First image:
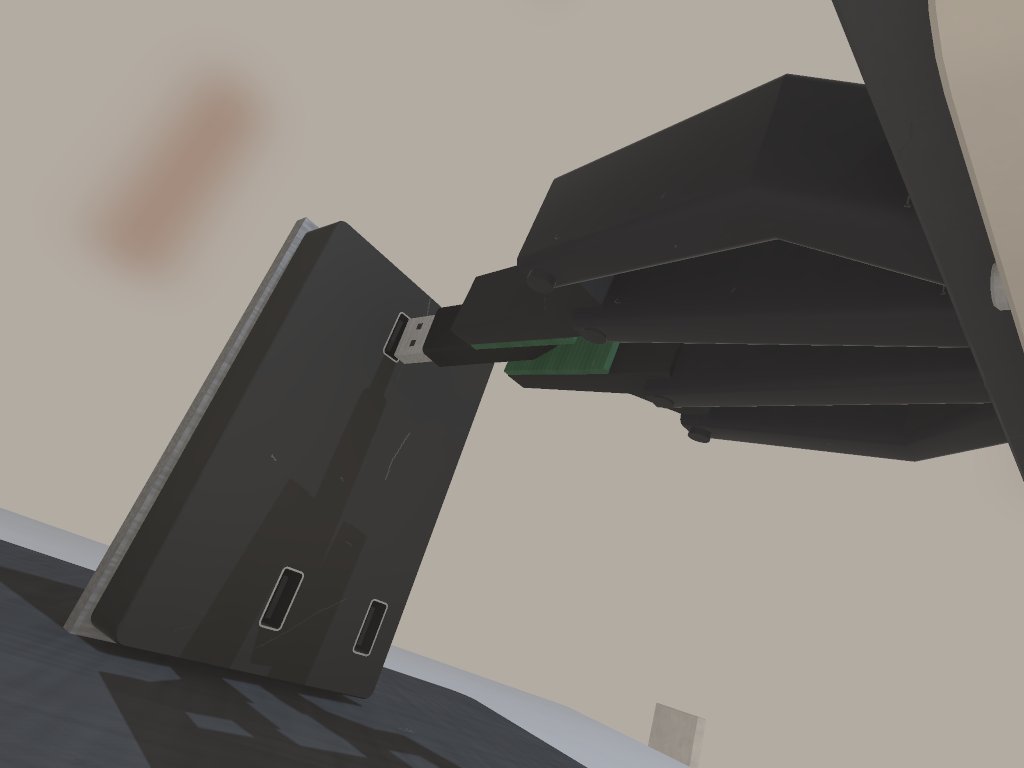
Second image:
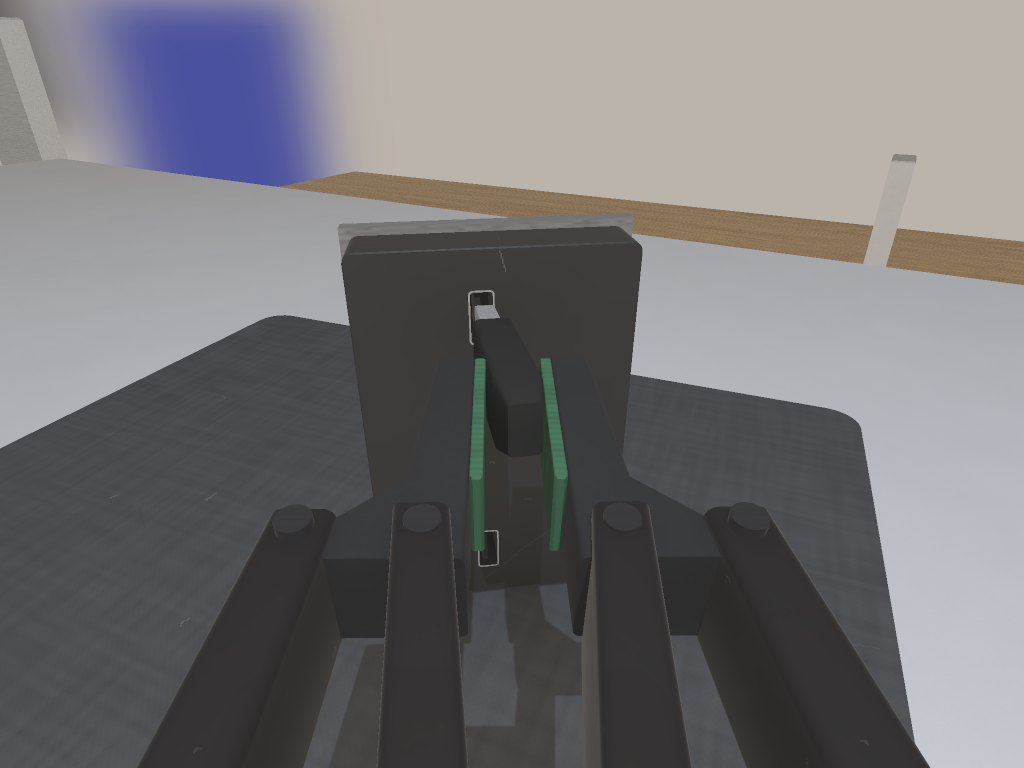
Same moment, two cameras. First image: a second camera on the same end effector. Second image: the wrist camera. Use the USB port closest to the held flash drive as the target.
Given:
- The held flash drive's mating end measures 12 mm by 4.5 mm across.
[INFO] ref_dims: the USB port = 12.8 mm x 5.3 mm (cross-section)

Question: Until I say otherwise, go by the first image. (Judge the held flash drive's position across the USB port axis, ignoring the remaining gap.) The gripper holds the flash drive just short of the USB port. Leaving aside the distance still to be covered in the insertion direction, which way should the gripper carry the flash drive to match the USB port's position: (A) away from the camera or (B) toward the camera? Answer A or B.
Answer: A
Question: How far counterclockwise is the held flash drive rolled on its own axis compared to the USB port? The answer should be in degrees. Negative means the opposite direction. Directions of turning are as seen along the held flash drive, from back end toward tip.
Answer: -1
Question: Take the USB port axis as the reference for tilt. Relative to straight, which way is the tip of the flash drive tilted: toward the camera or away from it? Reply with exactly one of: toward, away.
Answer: toward
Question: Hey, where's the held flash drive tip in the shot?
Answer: (406, 341)
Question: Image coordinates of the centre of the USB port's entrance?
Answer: (399, 337)
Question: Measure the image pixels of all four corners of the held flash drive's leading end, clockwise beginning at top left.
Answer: (408, 318), (419, 327), (404, 364), (393, 355)
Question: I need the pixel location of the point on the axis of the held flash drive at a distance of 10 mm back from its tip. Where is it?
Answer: (433, 338)
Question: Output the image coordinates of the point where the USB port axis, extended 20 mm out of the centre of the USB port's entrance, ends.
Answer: (449, 331)
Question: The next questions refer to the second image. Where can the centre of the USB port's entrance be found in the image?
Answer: (481, 318)
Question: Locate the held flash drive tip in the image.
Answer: (484, 329)
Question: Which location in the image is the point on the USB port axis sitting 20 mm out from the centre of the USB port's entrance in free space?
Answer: (490, 354)
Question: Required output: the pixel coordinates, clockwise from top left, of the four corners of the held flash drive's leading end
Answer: (474, 305), (493, 304), (494, 353), (475, 354)
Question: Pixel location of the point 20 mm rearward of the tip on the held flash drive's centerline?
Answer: (498, 363)
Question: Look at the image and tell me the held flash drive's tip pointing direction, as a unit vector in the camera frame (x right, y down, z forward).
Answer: [-0.17, -0.42, 0.89]
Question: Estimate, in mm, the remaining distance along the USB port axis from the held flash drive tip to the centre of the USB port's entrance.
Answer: 3.7 mm
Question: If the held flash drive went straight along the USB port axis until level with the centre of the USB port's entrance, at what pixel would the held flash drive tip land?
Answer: (483, 323)
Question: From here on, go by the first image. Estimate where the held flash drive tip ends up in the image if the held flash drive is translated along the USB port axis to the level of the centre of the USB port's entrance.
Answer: (397, 342)
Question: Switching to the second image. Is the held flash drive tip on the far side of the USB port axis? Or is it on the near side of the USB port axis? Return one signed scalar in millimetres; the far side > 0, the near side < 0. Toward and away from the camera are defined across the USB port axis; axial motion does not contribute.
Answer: 1.5
